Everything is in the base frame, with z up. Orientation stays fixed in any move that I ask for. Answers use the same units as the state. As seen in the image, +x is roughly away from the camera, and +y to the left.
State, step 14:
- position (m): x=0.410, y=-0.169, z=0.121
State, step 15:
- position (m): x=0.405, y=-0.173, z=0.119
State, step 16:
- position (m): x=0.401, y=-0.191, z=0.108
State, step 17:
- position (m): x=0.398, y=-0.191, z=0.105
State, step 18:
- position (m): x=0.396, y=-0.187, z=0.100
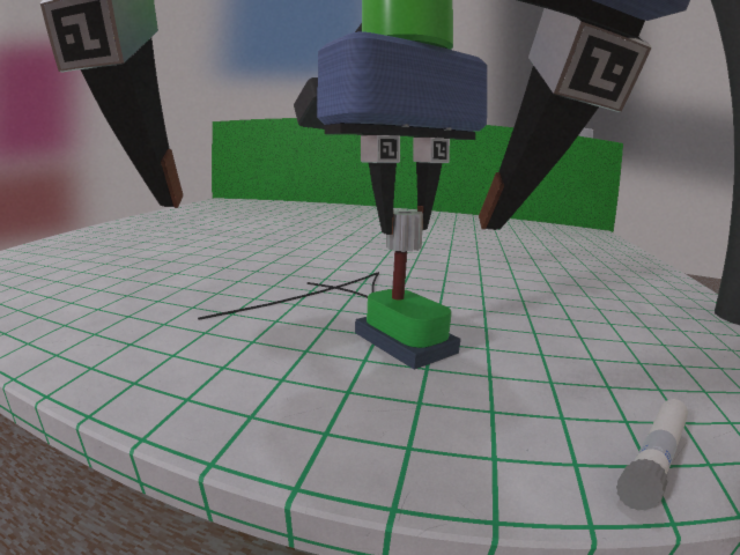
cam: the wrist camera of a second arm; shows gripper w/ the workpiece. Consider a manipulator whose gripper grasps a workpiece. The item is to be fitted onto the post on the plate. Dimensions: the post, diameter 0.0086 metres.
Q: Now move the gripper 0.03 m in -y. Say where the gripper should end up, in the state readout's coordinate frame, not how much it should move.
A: x=0.396, y=-0.217, z=0.100
